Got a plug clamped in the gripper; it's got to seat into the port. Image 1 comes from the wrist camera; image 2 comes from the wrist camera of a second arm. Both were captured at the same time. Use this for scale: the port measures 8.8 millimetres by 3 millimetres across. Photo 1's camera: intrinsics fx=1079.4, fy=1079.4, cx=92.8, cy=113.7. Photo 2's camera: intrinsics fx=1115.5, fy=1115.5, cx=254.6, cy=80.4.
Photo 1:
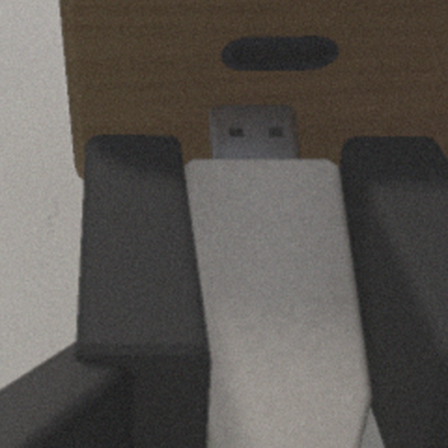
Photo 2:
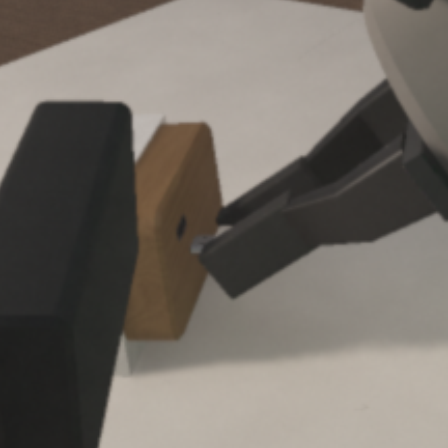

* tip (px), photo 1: x=251, y=110
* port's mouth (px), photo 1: x=279, y=53
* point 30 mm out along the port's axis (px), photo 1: x=313, y=357
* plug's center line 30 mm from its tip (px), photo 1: x=280, y=419
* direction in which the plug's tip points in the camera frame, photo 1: [0.01, -0.82, 0.57]
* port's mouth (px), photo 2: x=181, y=227
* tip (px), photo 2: x=192, y=244
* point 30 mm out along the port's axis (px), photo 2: x=281, y=224
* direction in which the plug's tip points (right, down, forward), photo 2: [-0.98, 0.06, 0.21]
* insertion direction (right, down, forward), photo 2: [-0.98, 0.05, 0.21]
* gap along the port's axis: 3.4 mm
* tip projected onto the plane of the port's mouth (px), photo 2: x=181, y=245
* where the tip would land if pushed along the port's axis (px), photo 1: x=249, y=81
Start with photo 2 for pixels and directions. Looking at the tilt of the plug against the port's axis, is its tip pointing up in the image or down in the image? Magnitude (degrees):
0 degrees
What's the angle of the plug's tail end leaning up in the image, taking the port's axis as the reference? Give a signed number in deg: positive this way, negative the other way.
0
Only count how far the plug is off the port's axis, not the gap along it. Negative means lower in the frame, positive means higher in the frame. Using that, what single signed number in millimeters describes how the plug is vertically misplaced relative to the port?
-5.0 mm
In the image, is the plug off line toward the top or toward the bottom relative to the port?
Toward the bottom
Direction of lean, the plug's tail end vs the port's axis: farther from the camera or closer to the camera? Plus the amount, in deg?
0 degrees
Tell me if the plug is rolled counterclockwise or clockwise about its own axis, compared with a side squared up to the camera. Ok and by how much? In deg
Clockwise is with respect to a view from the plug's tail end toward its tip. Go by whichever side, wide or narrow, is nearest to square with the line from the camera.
Can't tell exactly from this view: probably between 18 degrees counterclockwise and 53 degrees counterclockwise. A closer look or another angle would help.
